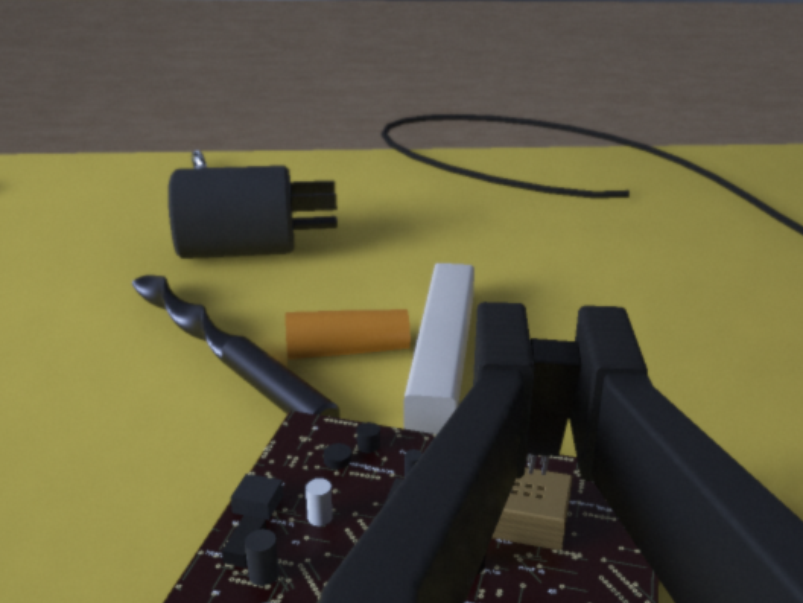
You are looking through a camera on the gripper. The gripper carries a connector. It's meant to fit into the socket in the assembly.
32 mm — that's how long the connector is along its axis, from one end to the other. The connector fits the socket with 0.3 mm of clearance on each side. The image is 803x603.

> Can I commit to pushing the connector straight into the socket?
Not yet. Swing the connector's top 5° to the left and 10° further from the camera, pivoting on its bottom. Turn it 12° clockwise, as seen from its top. Shift the connector 2.5 mm further from the camera. Then slide it straight in.
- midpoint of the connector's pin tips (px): [530, 467]
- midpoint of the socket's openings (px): [528, 489]
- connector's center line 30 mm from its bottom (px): [554, 358]
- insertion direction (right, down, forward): [-0.03, 0.87, 0.49]
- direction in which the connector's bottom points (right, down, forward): [-0.09, 0.76, 0.64]
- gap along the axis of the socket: 7.9 mm
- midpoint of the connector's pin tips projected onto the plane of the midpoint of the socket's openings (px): [527, 498]
